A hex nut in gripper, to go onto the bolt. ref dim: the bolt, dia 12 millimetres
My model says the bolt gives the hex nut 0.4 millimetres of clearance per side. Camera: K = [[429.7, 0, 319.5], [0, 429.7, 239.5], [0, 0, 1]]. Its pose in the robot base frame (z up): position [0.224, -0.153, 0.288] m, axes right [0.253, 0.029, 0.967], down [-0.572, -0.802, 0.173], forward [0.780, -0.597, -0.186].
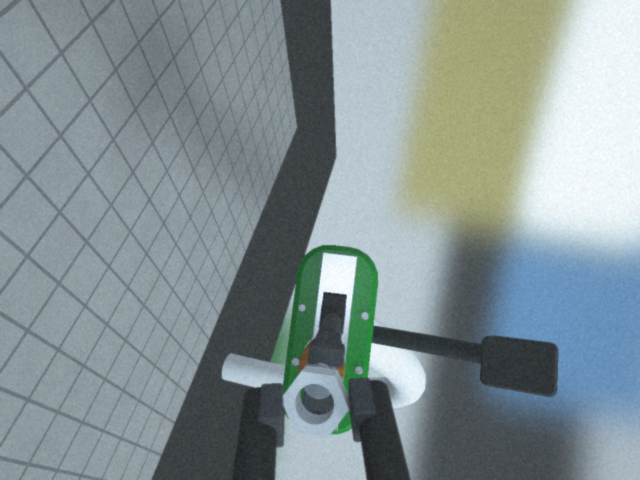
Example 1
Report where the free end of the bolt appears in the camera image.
(318, 382)
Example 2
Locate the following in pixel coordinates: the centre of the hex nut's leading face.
(318, 395)
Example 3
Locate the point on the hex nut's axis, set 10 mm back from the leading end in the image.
(314, 404)
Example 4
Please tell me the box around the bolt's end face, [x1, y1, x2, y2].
[302, 365, 334, 399]
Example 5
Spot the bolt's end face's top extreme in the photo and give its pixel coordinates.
(318, 365)
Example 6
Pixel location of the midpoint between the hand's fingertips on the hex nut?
(316, 394)
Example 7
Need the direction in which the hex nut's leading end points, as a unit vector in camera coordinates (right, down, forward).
[0.12, 0.09, 0.99]
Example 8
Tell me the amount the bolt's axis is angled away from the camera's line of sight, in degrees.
13 deg
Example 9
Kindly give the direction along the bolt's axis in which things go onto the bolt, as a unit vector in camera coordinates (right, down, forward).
[0.04, 0.10, 0.99]
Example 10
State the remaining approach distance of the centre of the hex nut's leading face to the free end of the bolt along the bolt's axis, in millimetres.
Hard to tell when looking along the axis: probably 0 to 17 mm. A look from the side would settle it.
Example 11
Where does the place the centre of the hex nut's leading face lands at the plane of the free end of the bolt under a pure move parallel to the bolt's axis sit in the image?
(319, 393)
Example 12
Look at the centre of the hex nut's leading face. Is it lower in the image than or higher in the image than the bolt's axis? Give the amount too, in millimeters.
lower, 4 mm
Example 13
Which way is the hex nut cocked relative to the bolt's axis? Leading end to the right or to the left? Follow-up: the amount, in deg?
right, 5 deg
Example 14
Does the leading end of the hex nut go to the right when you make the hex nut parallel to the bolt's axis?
no
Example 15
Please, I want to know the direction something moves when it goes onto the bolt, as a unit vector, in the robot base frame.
[0.73, -0.67, -0.13]
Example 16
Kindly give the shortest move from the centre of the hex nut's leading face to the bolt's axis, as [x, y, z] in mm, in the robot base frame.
[2.4, 2.7, -0.9]
